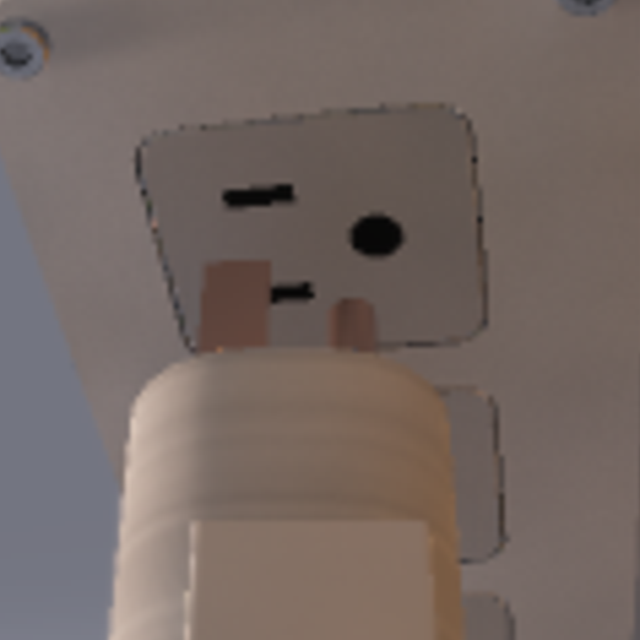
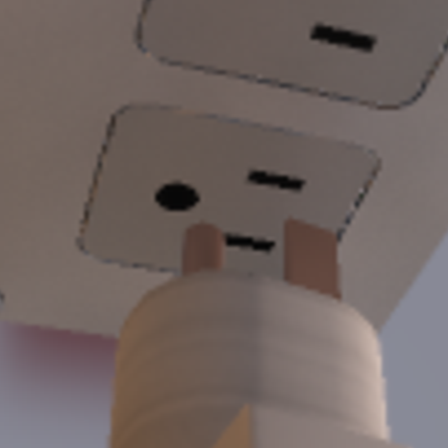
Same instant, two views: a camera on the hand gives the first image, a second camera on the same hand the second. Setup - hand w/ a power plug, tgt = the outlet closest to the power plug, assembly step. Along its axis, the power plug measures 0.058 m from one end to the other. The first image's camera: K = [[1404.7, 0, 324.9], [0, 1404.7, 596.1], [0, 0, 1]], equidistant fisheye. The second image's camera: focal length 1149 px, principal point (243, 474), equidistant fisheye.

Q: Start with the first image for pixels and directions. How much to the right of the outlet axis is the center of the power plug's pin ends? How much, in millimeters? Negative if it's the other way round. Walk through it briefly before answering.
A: Tip at (292, 311), outlet at (318, 241)
Gap along the axis ≈ 8.1 mm
Pushed straight in, it lands at (296, 260)
Its miss has a component of 21.3 px left
Scale that way ≈ 9.79 px/mm
Offset = 21.3 / 9.79 = 2.2 mm
=> -2.2

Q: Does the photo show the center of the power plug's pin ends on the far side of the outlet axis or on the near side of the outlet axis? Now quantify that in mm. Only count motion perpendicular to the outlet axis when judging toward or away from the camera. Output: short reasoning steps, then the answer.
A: The first image: tip at (292, 311), outlet at (318, 241)
The second image: tip at (247, 247), outlet at (222, 205)
Let g be the gap along the axis, d the offset away from the first image's camera, and s the offset to the right in the first image
s ≈ -2.2 mm
In the first image it looks 7.0 mm out along the axis: 0.61 g + 0.79 d + 0.01 s = 7.0
In the second image it looks 5.2 mm out along the axis: 0.75 g - 0.59 d - 0.3 s = 5.2
Solving: g = 8.1 mm, d = 2.6 mm
=> far side, 2.6 mm

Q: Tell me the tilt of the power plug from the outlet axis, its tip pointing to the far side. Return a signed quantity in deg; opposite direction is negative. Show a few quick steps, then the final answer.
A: If it were straight, the power plug would be seen about 40° from end-on
It's seen about 45° from end-on
Its rear end leans 45 - 40 = 5° to the far side, so its tip points to the near side
=> -5

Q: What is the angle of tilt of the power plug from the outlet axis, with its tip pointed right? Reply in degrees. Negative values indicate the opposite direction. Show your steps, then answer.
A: Tip at (292, 311)
20 mm back along its center line: (289, 469)
If it were straight, that would be at (280, 456)
The difference has a component of 9.7 px right
At about 11.21 px/mm, that's 9.7 / 11.21 = 0.9 mm
Its rear end leans asin(0.9 / 20) = 3° that way, so its tip points left
=> -3

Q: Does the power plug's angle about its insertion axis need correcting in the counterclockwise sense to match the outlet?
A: Yes.

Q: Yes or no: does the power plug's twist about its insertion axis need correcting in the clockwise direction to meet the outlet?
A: No
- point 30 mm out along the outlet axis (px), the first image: (305, 452)
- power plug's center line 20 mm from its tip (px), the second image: (248, 375)
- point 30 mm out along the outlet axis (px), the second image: (220, 405)
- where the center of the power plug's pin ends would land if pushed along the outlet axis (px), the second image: (247, 198)
